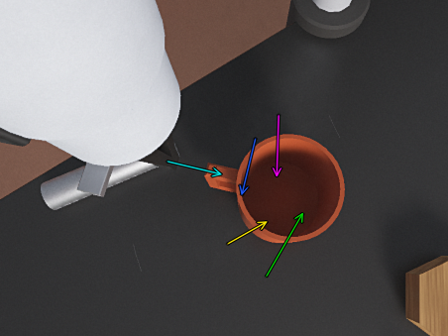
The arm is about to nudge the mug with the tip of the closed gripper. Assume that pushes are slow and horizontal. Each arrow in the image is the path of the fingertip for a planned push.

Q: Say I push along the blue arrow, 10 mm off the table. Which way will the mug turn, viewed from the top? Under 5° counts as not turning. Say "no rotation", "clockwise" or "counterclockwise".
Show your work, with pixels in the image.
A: The push goes from (255, 138) to (241, 194).
In the image, it goes mostly down.
The center of mass is at (277, 193). Projected to the push's height, it's at (274, 197).
The push's line passes left of the center of mass.
Pushing down, left of the center of mass, turns it counterclockwise.
Answer: counterclockwise
